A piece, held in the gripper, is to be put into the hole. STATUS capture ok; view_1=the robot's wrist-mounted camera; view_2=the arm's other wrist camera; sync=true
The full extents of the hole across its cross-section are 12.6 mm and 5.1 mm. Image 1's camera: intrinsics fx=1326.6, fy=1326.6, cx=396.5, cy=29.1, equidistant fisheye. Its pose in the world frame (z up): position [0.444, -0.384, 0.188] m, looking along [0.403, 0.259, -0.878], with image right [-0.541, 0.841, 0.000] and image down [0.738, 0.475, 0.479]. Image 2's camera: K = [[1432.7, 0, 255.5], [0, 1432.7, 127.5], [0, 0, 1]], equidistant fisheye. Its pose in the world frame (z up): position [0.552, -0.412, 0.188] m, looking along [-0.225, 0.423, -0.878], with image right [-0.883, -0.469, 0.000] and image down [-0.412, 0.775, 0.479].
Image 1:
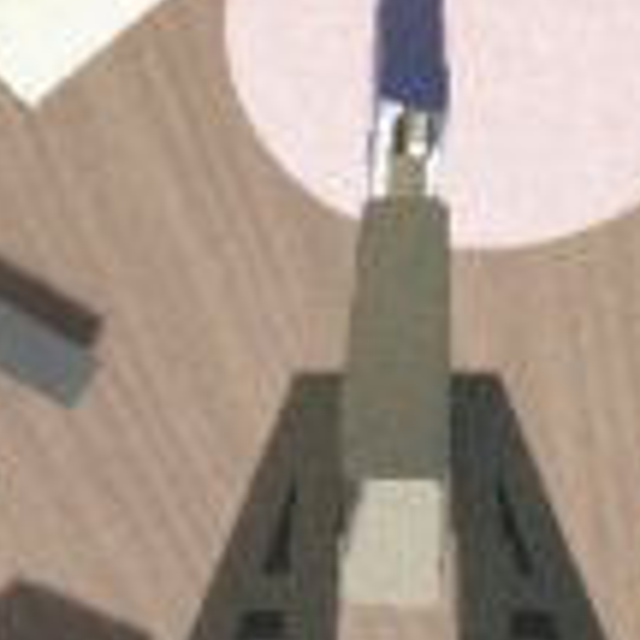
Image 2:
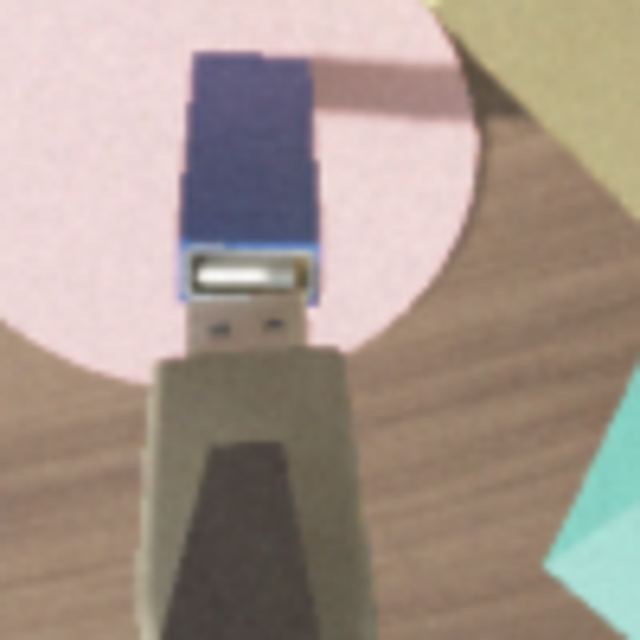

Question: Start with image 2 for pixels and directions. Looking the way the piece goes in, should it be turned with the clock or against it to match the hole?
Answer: With it
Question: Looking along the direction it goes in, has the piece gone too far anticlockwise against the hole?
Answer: Yes
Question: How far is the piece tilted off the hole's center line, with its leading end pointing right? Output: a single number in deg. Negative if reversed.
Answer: -1
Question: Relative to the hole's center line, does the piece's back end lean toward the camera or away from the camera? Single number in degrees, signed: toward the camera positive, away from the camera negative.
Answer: 2
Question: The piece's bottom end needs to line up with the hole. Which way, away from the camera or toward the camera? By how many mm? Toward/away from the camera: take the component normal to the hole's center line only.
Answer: 0 mm
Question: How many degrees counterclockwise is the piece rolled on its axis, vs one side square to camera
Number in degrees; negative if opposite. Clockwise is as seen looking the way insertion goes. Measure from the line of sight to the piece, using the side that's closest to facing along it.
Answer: 3
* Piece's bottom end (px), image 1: [408, 198]
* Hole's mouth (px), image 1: [407, 162]
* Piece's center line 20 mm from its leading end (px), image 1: [402, 316]
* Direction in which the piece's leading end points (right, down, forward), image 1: [0.03, -0.46, 0.89]
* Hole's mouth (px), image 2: [248, 274]
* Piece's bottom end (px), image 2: [247, 313]
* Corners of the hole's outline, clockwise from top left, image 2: [188, 252], [310, 255], [308, 296], [188, 293]
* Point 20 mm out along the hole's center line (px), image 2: [247, 397]
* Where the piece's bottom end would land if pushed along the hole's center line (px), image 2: [248, 275]
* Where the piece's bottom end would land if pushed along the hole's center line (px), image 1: [408, 162]
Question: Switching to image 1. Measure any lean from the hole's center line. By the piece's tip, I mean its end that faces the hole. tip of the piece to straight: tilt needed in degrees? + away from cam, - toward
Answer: -2°
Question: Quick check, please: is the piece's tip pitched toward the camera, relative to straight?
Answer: No
